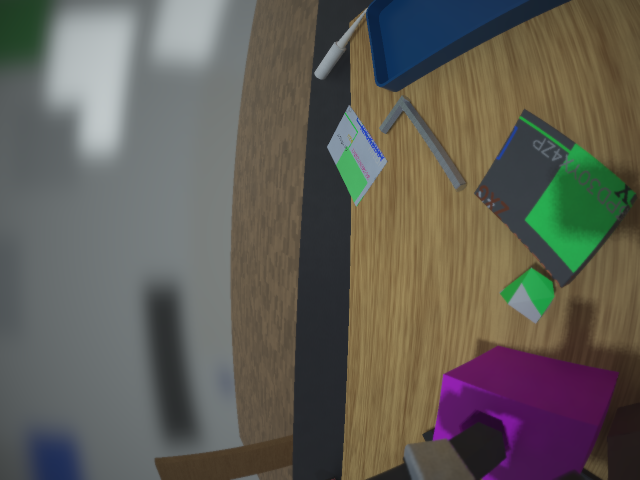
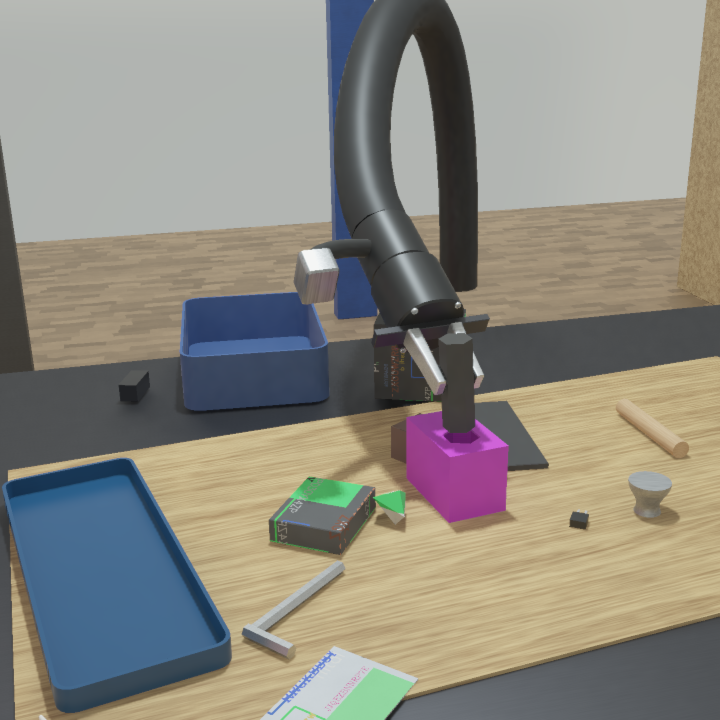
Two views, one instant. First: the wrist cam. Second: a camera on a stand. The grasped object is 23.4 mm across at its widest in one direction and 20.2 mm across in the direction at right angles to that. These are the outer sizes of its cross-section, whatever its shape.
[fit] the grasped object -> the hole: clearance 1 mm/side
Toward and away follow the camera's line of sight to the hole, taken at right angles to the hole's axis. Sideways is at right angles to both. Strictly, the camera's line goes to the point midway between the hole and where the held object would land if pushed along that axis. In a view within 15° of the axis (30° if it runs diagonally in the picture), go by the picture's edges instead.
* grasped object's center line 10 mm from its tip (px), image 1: [469, 457]
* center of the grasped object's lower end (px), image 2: [458, 426]
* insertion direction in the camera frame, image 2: [0.02, 0.94, 0.35]
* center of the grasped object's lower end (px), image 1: [483, 446]
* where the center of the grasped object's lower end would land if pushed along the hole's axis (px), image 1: [490, 440]
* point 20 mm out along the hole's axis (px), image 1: [454, 458]
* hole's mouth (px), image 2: [461, 436]
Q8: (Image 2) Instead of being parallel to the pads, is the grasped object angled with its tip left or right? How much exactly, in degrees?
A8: 4° right
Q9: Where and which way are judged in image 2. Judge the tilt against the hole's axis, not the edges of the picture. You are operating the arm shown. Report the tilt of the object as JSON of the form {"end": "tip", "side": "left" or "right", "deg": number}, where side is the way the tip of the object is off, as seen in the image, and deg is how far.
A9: {"end": "tip", "side": "right", "deg": 3}
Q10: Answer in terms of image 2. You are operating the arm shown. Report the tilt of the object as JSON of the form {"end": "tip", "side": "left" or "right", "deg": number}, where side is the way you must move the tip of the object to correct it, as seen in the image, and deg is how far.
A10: {"end": "tip", "side": "left", "deg": 3}
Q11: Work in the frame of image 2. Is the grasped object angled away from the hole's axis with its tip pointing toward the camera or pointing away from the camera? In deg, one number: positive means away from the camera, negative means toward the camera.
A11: 2
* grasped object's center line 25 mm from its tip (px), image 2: [457, 394]
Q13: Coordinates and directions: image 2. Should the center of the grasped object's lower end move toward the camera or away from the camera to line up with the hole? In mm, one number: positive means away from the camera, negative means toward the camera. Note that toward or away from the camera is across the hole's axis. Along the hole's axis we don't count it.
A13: -4
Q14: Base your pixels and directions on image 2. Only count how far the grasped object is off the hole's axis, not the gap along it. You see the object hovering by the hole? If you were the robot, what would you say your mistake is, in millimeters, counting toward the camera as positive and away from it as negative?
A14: -4 mm
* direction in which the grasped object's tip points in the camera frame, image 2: [0.08, 0.92, 0.38]
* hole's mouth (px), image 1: [483, 436]
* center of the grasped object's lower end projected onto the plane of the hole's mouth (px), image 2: [458, 433]
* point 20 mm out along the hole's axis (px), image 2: [461, 410]
